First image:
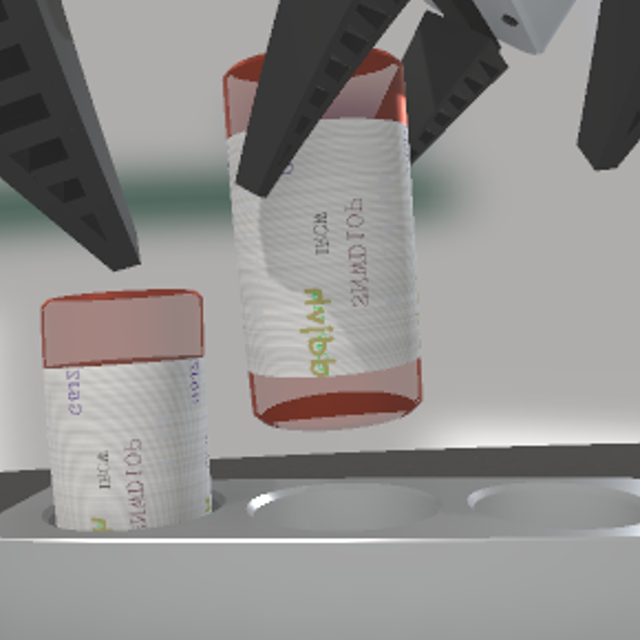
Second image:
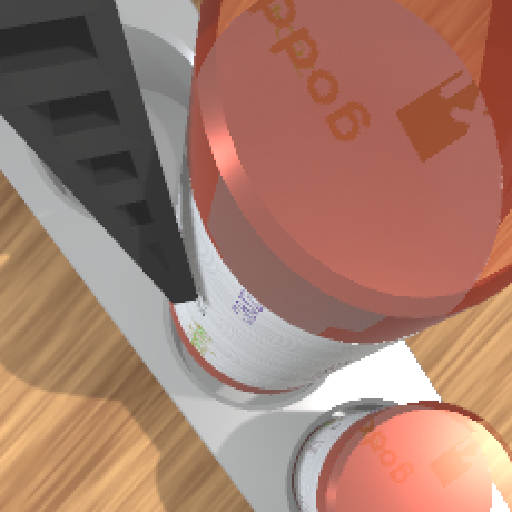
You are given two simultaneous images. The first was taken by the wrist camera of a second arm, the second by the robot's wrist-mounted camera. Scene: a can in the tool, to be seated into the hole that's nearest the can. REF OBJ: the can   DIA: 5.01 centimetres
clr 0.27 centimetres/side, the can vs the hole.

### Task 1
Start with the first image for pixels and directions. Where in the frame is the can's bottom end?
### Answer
(338, 409)

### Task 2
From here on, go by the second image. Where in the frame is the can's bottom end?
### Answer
(261, 303)

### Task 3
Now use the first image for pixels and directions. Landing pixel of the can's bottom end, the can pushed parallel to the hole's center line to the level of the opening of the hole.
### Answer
(339, 503)

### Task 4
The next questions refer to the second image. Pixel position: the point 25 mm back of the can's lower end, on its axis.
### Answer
(280, 277)

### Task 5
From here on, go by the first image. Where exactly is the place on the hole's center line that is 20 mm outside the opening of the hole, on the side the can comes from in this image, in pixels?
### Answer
(343, 438)

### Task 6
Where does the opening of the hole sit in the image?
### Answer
(344, 503)

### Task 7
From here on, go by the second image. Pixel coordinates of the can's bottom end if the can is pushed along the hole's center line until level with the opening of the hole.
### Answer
(258, 322)

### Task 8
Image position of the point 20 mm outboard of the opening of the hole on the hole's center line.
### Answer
(258, 304)

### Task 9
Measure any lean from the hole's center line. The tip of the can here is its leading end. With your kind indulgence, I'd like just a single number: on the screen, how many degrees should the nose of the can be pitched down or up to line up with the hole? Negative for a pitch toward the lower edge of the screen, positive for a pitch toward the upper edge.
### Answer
+1.9°

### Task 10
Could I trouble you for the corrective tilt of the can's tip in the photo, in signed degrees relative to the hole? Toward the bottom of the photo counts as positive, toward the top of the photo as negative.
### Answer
-1.9°

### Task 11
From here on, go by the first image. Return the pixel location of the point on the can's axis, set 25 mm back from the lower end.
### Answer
(331, 325)

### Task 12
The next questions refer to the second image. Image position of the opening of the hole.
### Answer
(256, 317)
